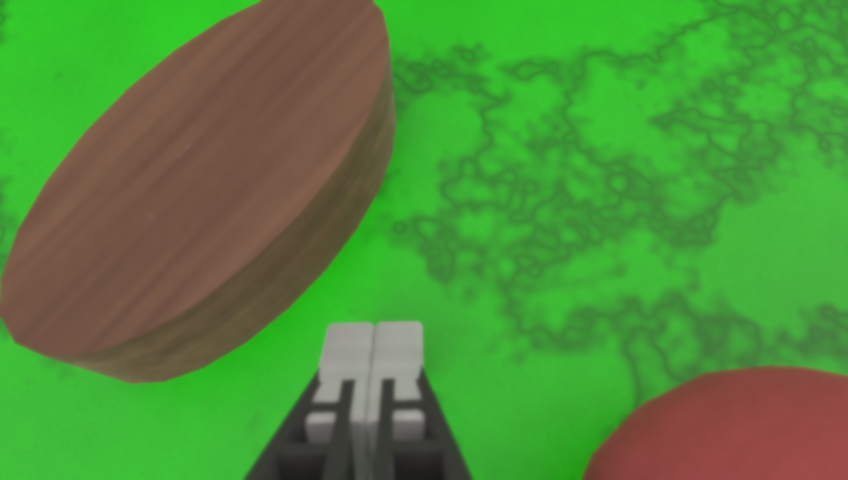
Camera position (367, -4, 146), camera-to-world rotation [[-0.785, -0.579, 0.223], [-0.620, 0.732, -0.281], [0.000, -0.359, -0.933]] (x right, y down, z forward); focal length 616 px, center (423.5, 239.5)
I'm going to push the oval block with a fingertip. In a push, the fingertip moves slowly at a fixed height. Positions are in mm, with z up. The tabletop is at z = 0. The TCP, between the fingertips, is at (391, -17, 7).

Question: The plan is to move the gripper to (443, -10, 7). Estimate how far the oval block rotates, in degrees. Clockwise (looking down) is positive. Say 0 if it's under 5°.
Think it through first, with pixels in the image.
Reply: The push goes from (376, 355) to (192, 244).
In the image, it goes mostly left.
The center of mass is at (235, 185). Projected to the push's height, it's at (247, 204).
The push's line passes below the center of mass.
Pushing left, below the center of mass, turns it clockwise.
Answer: 38

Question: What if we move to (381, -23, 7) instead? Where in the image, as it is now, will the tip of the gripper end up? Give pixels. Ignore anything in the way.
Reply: (428, 362)

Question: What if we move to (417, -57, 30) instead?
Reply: (394, 121)
